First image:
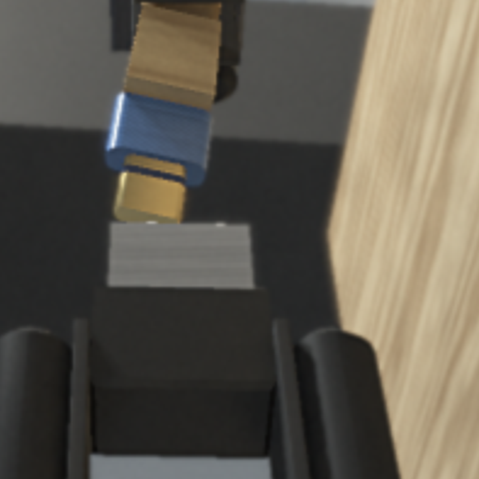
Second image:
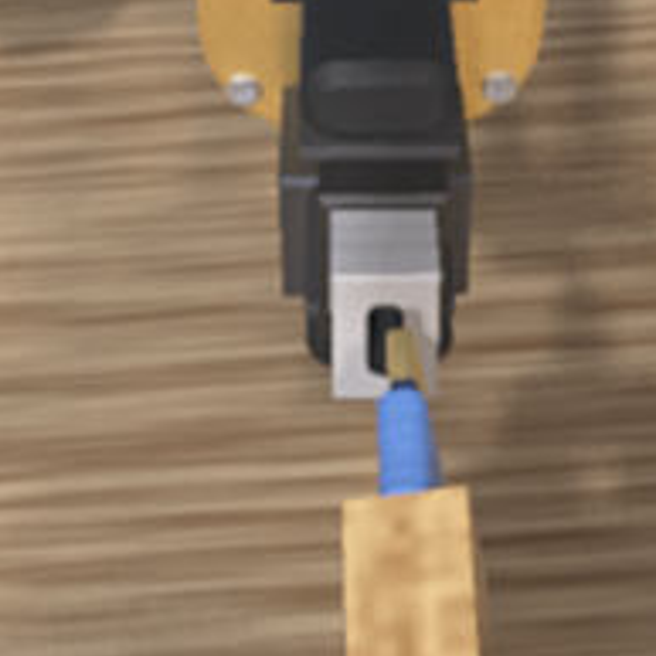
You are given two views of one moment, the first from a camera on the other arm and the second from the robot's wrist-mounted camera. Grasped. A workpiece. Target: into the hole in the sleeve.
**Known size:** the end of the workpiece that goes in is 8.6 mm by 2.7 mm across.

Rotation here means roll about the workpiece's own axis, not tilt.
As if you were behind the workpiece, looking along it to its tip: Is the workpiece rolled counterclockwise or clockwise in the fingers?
Counterclockwise
